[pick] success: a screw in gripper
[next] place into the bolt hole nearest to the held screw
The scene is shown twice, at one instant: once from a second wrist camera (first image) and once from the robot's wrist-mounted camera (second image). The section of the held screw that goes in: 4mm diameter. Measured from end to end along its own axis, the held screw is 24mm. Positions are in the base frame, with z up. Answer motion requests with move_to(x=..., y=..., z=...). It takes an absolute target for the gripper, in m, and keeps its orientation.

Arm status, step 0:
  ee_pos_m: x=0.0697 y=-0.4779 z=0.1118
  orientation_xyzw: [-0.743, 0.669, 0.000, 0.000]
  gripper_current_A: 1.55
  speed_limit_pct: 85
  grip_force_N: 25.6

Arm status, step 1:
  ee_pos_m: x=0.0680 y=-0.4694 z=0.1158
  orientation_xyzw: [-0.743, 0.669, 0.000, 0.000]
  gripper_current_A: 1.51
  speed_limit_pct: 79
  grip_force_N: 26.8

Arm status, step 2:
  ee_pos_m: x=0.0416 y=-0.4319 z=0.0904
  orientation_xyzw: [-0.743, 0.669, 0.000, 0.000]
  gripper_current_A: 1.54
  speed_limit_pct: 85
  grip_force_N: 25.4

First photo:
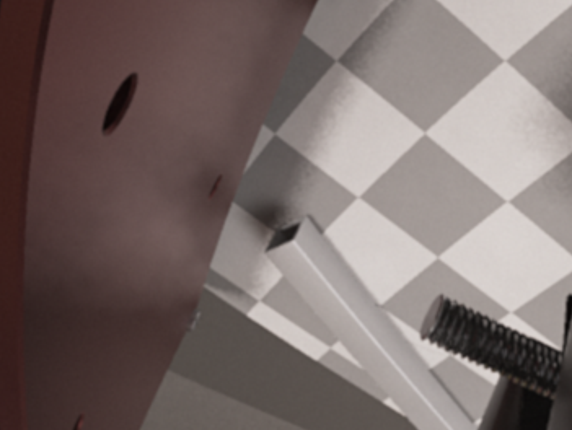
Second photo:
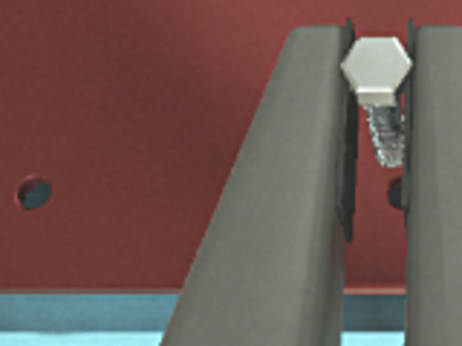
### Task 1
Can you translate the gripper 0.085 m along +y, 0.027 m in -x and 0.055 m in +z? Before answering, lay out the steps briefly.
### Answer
Now at x=0.0416 y=-0.4319 z=0.0904
Move by x=-0.0270 y=0.0850 z=0.0550
x: 0.0416 - 0.0270 = 0.0146
y: -0.4319 + 0.0850 = -0.3469
z: 0.0904 + 0.0550 = 0.1454
Answer: move_to(x=0.0146, y=-0.3469, z=0.1454)
